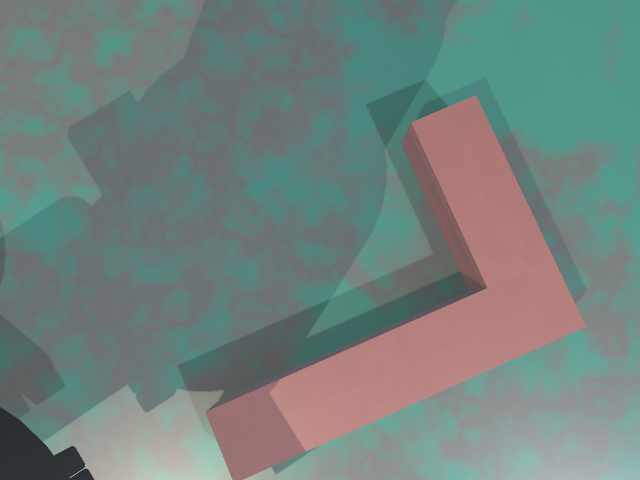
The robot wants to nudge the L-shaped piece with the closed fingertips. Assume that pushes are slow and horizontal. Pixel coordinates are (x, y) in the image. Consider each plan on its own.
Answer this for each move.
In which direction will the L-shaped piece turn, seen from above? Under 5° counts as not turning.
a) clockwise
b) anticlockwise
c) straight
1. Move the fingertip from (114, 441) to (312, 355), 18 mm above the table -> c
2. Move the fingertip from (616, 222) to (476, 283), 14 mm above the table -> c
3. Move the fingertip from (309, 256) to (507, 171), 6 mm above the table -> a
